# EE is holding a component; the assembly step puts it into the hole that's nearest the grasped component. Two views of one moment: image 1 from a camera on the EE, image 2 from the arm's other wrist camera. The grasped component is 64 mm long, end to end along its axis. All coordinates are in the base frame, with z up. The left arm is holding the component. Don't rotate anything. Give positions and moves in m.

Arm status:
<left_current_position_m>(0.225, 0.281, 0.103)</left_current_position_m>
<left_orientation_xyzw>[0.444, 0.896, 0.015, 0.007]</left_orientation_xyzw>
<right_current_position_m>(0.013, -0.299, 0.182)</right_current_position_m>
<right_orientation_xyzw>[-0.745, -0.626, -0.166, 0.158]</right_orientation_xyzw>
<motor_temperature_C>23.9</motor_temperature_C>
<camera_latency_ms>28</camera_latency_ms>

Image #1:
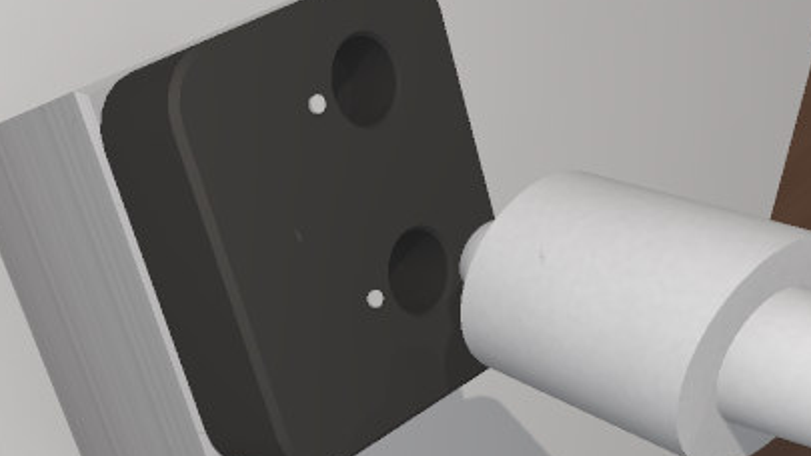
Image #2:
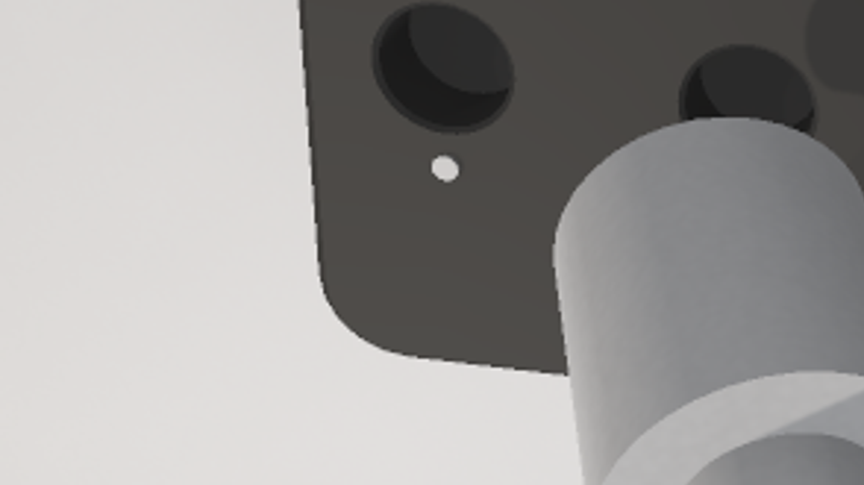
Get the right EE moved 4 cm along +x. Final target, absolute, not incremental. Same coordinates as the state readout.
(0.053, -0.299, 0.182)

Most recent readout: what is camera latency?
28 ms
